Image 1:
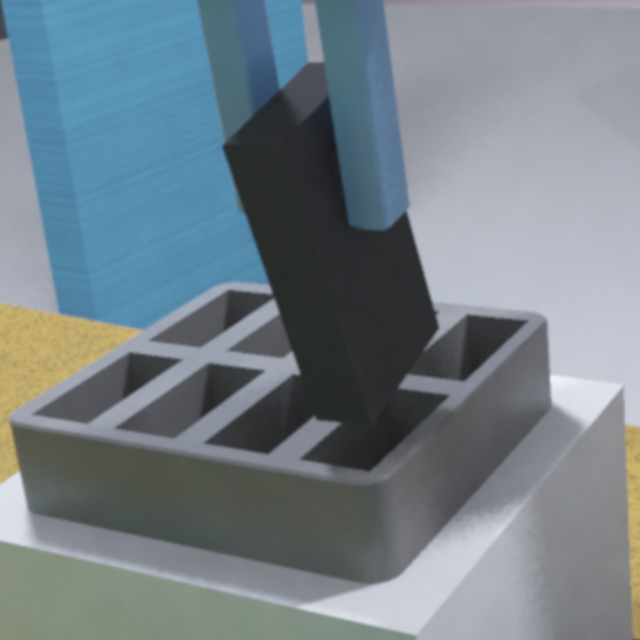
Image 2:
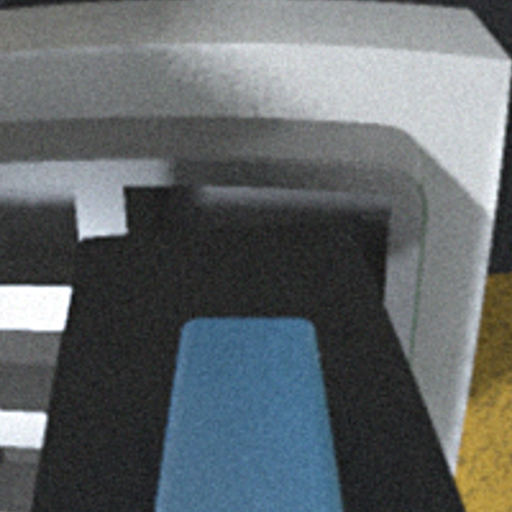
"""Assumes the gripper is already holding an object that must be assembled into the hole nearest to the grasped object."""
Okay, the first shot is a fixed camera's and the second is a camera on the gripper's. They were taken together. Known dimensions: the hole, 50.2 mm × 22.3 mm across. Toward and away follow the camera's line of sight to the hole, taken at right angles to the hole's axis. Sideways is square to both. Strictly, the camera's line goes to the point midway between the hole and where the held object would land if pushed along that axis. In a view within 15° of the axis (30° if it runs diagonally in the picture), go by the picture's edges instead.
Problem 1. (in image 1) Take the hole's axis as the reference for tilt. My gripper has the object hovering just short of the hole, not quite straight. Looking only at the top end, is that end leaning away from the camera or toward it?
Toward the camera.
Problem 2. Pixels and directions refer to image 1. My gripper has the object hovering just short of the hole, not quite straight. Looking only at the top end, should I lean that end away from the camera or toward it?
Away from the camera.
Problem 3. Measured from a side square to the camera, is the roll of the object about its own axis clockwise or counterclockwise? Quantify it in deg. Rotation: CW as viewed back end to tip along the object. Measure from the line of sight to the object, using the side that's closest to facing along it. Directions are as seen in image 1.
Clockwise, 36 deg
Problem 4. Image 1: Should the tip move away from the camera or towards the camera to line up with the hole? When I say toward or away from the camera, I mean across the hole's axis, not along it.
Towards
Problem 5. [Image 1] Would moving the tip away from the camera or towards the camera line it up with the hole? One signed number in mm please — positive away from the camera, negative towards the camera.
-3.8
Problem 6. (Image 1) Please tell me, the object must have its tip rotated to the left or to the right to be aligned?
To the left.
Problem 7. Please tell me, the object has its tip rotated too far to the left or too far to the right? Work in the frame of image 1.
Too far to the right.
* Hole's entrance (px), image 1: (377, 426)
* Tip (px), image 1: (379, 373)
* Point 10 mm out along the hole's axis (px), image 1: (374, 394)
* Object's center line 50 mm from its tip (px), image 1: (333, 222)
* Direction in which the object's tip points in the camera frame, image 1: [0.26, 0.83, 0.50]
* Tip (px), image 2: (217, 272)
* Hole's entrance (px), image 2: (255, 242)
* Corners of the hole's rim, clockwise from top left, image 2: (122, 185), (392, 196), (384, 304), (131, 289)
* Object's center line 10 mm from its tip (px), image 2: (220, 300)
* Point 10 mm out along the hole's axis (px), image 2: (246, 263)
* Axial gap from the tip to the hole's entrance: 14.3 mm
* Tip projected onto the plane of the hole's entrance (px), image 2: (231, 241)
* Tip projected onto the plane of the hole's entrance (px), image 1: (384, 419)
